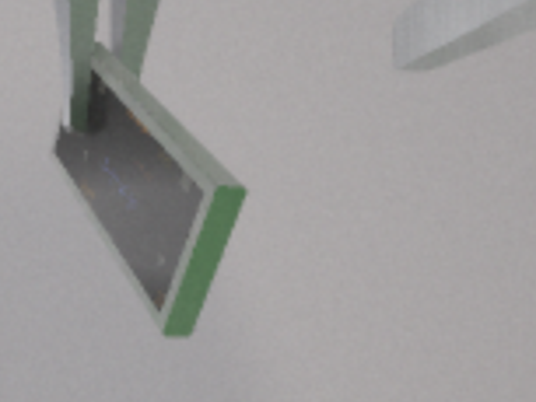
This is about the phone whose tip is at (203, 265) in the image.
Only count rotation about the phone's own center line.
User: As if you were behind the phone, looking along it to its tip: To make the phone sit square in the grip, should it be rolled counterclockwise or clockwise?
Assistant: Counterclockwise
